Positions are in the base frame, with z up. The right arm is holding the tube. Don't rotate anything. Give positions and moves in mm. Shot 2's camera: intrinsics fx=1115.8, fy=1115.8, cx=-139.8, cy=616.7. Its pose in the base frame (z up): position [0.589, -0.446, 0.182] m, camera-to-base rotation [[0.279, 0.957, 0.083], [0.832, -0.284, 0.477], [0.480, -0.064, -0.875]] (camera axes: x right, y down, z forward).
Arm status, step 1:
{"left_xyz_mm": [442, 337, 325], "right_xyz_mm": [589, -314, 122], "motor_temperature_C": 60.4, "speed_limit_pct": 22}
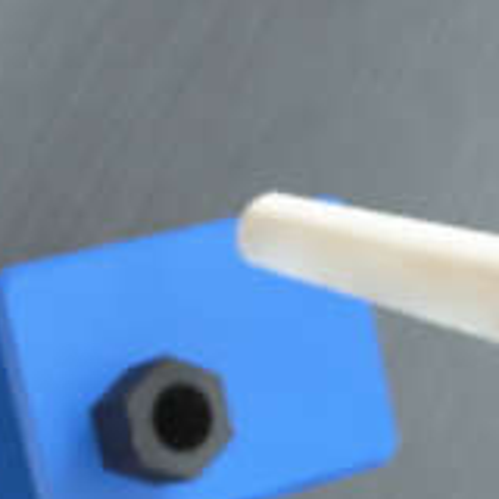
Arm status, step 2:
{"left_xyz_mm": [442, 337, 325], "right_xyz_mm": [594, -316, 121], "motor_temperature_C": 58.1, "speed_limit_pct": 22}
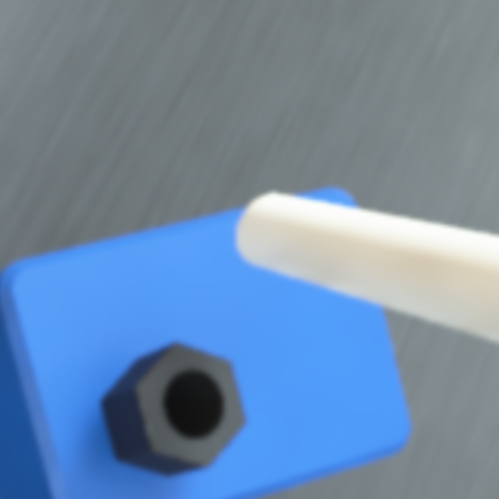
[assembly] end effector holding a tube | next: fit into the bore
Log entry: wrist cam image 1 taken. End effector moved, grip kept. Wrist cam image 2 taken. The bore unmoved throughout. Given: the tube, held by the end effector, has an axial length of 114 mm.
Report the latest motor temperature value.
58.1 C
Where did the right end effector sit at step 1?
[589, -314, 122]
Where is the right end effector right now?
[594, -316, 121]
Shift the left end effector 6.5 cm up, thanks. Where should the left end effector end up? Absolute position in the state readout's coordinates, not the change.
[442, 337, 390]
